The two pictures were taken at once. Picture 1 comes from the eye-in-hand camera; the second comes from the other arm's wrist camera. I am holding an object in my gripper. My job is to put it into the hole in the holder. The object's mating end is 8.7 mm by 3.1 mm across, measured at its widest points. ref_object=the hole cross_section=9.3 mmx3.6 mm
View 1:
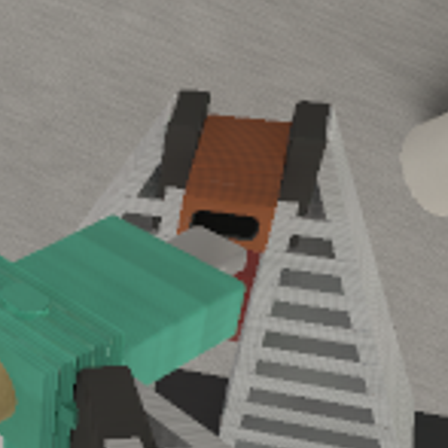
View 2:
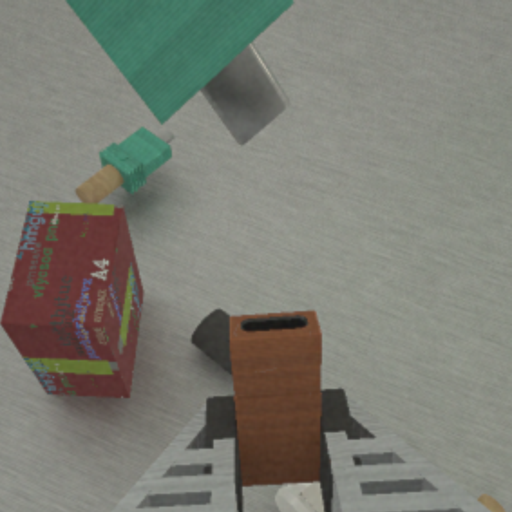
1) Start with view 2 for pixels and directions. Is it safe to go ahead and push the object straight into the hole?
No. Tilt the object's tail end 34° to the right and 2° further from the camera, pivoting on its tip. Shift the object 0.0112 m nearer to the camera. Then push it straight in.
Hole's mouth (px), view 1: [224, 225]
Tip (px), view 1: [219, 246]
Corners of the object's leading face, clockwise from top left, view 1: [195, 223], [248, 250], [244, 270], [192, 243]
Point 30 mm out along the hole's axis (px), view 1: [196, 342]
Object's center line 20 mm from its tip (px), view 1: [105, 307]
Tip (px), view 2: [265, 124]
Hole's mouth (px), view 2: [273, 323]
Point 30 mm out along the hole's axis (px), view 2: [265, 90]
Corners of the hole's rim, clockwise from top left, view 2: [242, 320], [304, 315], [306, 326], [242, 331]
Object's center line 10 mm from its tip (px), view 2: [219, 56]
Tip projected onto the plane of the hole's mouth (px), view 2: [271, 291]
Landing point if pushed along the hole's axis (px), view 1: [240, 157]
